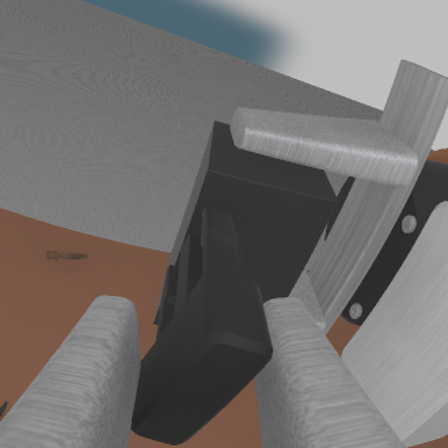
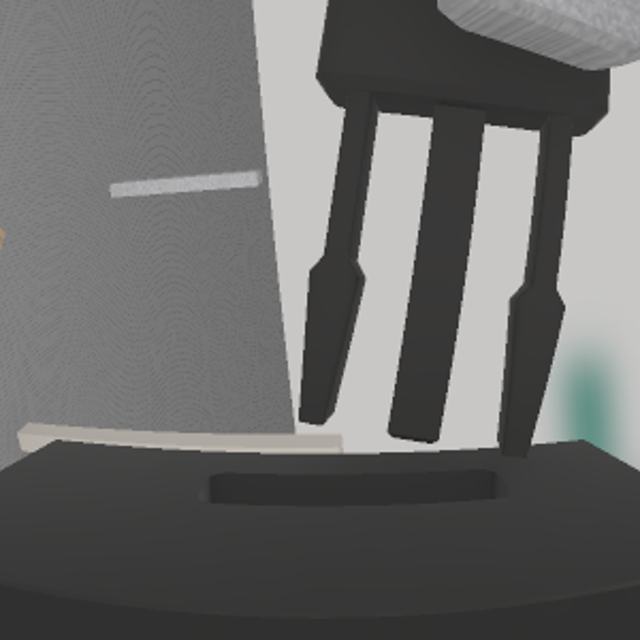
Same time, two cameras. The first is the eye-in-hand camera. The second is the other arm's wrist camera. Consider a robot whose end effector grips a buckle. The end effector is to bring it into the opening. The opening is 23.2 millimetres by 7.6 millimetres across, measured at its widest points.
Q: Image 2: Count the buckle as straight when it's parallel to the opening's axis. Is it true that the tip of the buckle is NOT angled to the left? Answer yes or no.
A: no

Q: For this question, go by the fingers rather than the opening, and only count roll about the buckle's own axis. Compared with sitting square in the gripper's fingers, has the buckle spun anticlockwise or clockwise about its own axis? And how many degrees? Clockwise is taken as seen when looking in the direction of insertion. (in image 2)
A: clockwise, 27 degrees

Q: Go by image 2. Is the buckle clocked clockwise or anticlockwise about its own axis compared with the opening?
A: clockwise

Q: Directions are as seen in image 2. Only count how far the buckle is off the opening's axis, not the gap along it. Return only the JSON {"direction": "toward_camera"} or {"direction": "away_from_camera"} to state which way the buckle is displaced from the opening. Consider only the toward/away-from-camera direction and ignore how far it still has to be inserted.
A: {"direction": "away_from_camera"}

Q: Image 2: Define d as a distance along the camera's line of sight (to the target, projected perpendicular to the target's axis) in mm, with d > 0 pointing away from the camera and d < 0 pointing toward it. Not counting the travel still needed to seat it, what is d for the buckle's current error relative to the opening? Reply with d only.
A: 8.0
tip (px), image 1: [198, 244]
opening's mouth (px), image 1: [223, 263]
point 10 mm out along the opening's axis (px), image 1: [221, 291]
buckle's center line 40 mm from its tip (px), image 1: [195, 379]
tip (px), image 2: [413, 433]
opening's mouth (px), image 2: [356, 488]
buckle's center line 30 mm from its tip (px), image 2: [461, 96]
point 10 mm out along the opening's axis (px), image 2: [356, 360]
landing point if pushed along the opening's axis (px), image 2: [413, 460]
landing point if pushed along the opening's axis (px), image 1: [198, 238]

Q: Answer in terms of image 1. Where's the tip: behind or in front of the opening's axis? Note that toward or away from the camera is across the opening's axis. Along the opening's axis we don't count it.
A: in front

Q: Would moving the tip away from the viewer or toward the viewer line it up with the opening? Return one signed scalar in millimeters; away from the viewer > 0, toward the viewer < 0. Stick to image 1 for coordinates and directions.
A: 6.9
